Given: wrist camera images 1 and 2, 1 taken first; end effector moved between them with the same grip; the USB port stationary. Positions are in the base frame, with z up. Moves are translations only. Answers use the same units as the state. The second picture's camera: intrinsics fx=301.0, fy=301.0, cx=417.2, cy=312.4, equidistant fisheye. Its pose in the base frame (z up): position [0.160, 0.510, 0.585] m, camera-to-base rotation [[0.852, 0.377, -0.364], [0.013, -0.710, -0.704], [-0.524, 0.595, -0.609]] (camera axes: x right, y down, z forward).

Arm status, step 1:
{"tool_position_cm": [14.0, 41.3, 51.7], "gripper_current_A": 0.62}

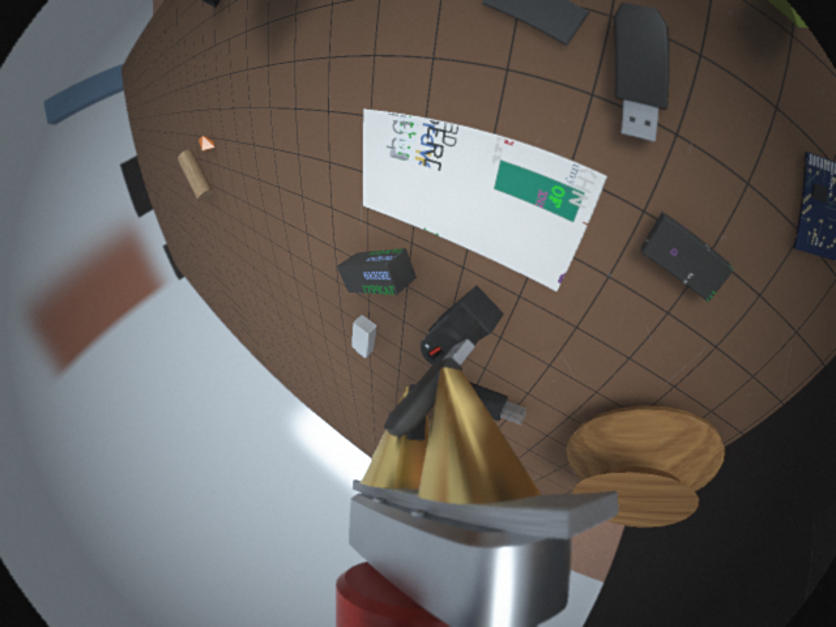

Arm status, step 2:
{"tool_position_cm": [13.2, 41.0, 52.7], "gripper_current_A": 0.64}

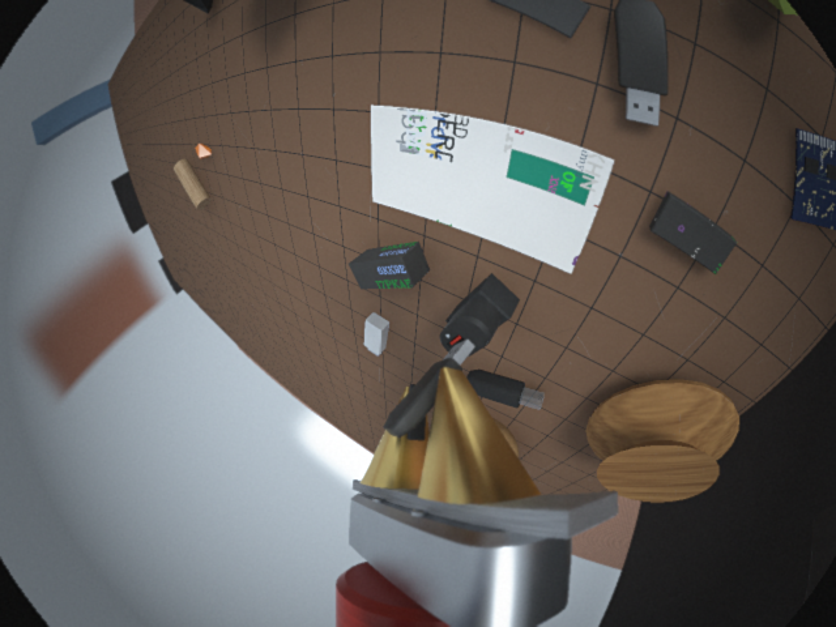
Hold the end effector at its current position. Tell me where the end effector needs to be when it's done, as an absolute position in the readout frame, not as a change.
[13.2, 41.0, 52.7]
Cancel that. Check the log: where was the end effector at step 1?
[14.0, 41.3, 51.7]
